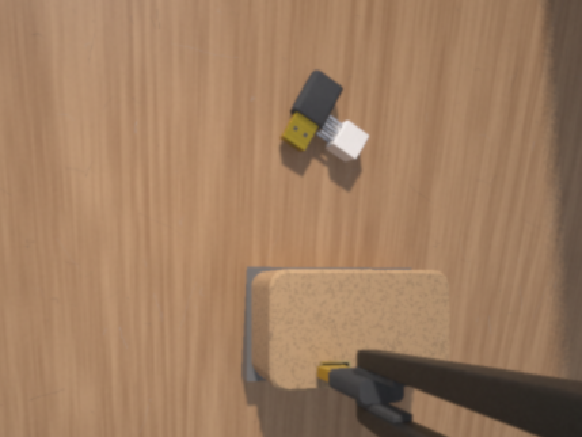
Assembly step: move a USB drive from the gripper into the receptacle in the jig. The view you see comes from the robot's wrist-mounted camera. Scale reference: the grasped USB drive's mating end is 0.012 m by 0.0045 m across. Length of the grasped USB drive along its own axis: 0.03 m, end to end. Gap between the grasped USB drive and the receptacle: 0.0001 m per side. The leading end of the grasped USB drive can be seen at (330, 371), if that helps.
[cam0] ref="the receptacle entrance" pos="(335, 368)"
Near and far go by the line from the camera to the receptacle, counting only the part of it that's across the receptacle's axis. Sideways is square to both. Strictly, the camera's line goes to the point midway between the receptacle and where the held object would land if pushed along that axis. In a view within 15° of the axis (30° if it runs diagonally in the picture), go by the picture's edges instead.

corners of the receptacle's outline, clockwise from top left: (321, 363), (349, 362), (349, 373), (321, 374)
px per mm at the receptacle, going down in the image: 2.4
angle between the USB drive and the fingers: 6°
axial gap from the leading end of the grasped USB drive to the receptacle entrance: 2.3 mm
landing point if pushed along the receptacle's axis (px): (327, 369)
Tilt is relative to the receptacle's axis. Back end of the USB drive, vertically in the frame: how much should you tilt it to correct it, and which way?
2°, down
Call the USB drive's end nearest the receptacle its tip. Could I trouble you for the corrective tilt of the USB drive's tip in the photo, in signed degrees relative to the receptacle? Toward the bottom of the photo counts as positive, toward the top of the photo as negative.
-2°
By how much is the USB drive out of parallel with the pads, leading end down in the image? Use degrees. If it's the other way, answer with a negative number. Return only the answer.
3
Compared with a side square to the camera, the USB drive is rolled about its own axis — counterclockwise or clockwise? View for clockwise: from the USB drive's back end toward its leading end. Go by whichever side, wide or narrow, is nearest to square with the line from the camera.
counterclockwise
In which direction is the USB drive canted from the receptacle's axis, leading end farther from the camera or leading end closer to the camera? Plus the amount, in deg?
farther, 1°
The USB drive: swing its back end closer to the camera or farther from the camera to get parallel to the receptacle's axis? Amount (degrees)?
farther, 1°
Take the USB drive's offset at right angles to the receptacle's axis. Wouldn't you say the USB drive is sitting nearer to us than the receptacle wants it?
Yes
